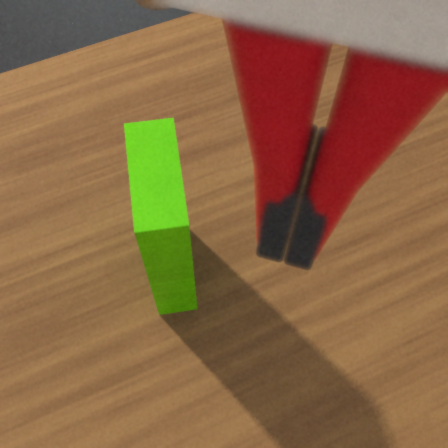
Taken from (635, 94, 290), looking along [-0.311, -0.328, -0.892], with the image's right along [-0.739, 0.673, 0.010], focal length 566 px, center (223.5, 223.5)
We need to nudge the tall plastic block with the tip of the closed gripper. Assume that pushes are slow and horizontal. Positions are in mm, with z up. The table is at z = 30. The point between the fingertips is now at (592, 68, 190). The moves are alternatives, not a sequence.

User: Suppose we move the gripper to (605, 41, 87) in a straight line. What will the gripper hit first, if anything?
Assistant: Nothing

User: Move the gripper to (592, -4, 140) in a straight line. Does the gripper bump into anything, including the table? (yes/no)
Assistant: no
